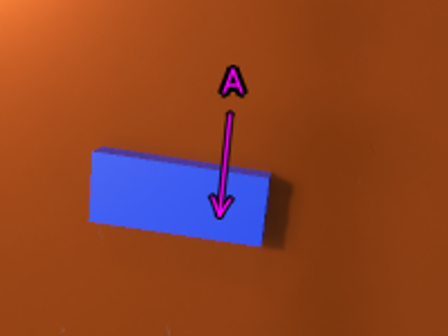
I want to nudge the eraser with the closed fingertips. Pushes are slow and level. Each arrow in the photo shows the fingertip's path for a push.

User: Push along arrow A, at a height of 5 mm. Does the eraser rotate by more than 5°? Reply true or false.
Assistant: true
